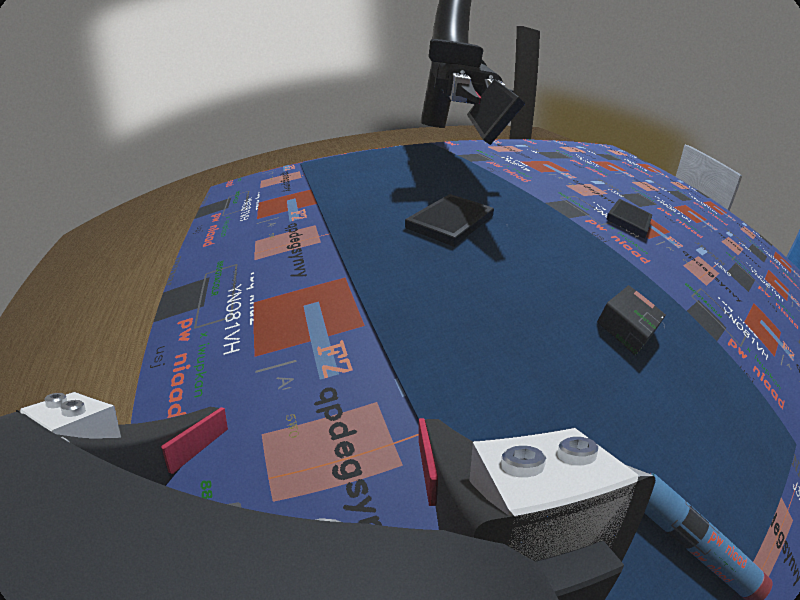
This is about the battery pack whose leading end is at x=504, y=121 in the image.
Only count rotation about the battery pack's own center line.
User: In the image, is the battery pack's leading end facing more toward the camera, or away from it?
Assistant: Toward
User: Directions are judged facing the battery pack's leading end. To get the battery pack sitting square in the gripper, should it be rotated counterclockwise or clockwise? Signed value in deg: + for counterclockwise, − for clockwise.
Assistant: 26
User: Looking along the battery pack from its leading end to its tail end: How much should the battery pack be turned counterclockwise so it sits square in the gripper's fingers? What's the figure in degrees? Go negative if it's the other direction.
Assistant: 26
